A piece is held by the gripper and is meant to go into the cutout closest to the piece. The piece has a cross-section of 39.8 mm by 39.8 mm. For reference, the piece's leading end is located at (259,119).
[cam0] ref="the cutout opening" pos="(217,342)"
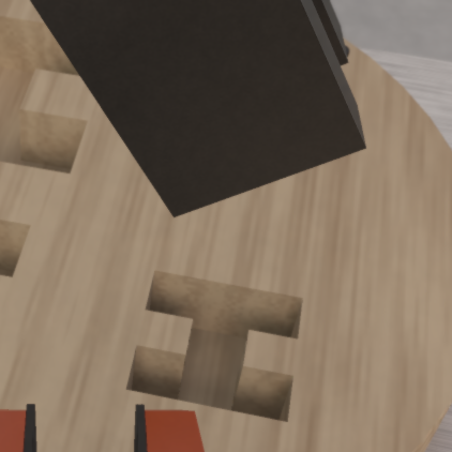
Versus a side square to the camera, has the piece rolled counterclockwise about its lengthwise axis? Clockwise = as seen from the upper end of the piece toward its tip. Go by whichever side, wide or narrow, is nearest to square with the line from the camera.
No
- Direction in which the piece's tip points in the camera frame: [0.49, 0.58, 0.65]
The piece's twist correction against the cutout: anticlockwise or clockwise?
The twist correction is clockwise.
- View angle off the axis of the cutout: 37.8°
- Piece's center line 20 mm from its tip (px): (220,47)
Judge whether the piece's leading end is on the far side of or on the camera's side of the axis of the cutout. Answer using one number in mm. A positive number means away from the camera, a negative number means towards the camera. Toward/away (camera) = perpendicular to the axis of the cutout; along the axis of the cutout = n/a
1.2
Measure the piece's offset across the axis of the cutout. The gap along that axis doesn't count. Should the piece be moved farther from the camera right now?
No
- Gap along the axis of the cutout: 75.1 mm
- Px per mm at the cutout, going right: 3.8
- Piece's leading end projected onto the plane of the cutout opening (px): (213,337)
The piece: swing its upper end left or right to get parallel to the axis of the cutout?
Right
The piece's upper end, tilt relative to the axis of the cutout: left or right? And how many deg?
30.5° left
